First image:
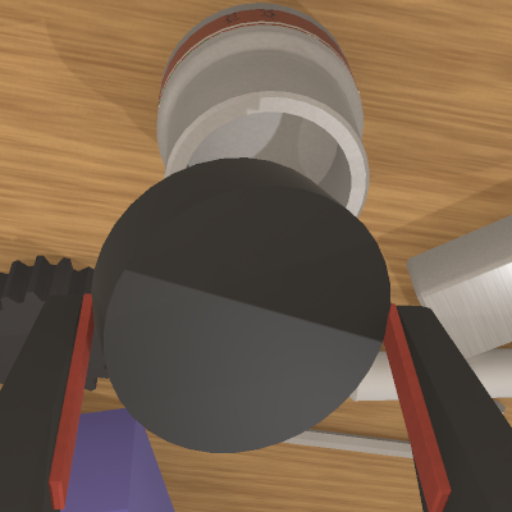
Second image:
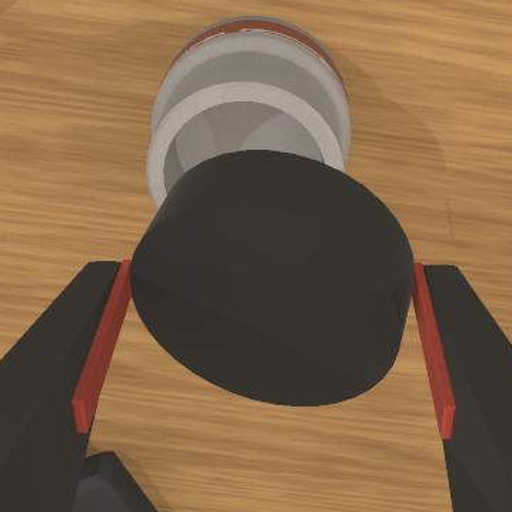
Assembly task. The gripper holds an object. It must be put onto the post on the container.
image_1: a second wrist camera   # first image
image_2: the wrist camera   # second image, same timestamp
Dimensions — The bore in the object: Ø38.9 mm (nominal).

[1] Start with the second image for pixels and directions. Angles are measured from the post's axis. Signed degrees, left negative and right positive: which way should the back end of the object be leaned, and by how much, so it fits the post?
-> +13°
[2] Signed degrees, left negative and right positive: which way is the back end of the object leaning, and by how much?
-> -13°
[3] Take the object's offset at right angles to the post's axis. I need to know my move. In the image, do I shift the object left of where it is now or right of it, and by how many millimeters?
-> Left of it, 8 mm
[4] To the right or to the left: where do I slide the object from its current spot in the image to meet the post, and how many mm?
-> To the left, 8 mm
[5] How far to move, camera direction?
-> 1 mm away from the camera.
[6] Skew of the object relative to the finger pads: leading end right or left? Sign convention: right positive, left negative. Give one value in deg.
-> 14
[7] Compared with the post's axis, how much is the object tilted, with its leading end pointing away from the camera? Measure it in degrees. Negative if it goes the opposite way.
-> -14
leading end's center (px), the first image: [227, 290]
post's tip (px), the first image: [266, 190]
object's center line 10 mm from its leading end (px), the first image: [246, 320]
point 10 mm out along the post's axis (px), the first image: [270, 220]
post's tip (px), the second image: [244, 178]
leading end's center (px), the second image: [284, 257]
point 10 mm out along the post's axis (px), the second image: [241, 202]
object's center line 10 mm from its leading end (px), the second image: [266, 300]
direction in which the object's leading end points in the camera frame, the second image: [0.27, -0.66, 0.70]
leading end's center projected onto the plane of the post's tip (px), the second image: [287, 178]
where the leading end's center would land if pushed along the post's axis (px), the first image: [223, 189]
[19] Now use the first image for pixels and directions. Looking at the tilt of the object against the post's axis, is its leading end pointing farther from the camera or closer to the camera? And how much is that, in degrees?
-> 11° farther
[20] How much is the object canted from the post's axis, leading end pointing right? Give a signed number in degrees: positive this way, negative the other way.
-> -16
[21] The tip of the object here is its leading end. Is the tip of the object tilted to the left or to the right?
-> The tip is tilted to the left.
